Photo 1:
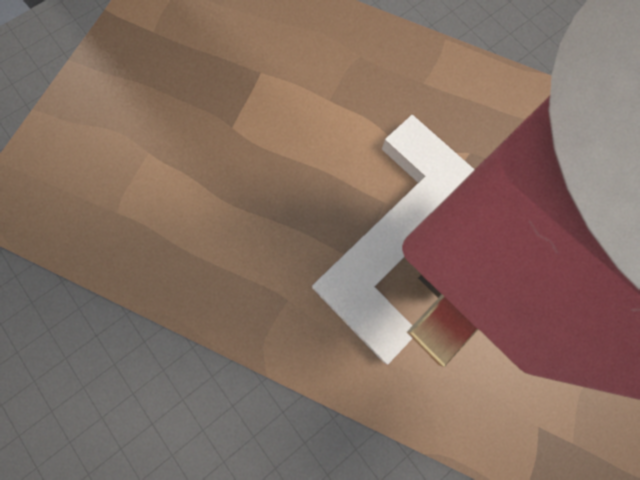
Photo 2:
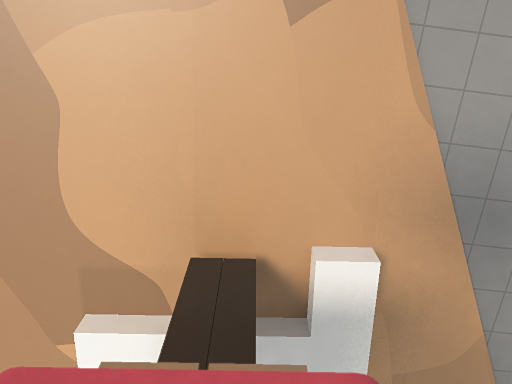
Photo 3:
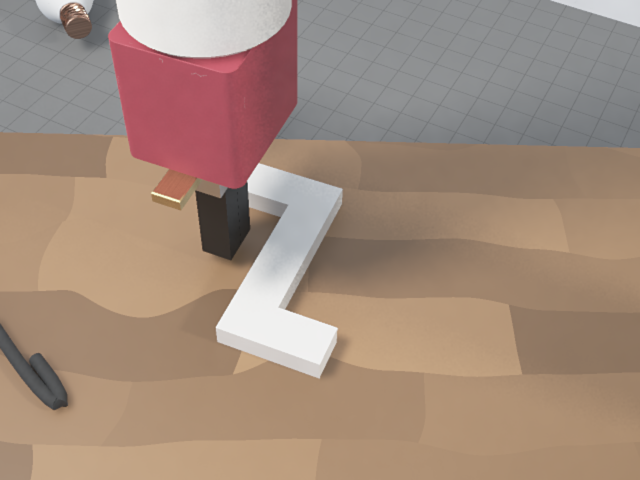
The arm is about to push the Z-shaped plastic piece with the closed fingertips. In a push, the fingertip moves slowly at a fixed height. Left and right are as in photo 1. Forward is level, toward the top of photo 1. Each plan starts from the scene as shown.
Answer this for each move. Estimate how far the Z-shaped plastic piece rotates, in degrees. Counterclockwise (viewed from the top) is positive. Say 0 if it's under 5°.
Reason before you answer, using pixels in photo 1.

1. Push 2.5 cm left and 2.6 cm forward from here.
Center of mass: (398, 232)
Path: (442, 274) to (392, 226)
The line of the push goes through the center of mass.
That leaves almost no lever to turn it.
Answer: 0

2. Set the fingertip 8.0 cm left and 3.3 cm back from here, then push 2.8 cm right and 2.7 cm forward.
Center of mass: (398, 232)
Path: (289, 338) to (344, 285)
The line of the push goes through the center of mass.
That leaves almost no lever to turn it.
Answer: 0

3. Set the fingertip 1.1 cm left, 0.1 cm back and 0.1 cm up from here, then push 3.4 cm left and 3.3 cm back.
Center of mass: (398, 232)
Path: (422, 277) to (357, 343)
Looking along the push, its line passes 2.5 cm left of the center of mass.
Pushing on the left turns it clockwise.
Answer: -10

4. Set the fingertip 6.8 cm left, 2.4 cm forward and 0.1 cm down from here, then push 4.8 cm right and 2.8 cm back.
Center of mass: (398, 232)
Path: (314, 230) to (405, 282)
Looking along the push, its line passes 2.2 cm right of the center of mass.
Pushing on the right turns it counterclockwise.
Answer: 34

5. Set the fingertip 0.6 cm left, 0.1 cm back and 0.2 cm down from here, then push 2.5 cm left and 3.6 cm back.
Center of mass: (398, 232)
Path: (431, 277) to (386, 347)
Looking along the push, its line passes 2.7 cm left of the center of mass.
Pushing on the left turns it clockwise.
Answer: -8

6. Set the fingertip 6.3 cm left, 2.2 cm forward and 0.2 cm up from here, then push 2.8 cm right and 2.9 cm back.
Center of mass: (398, 232)
Path: (322, 232) to (377, 287)
Looking along the push, its line passes 3.0 cm right of the center of mass.
Pushing on the right turns it counterclockwise.
Answer: 26
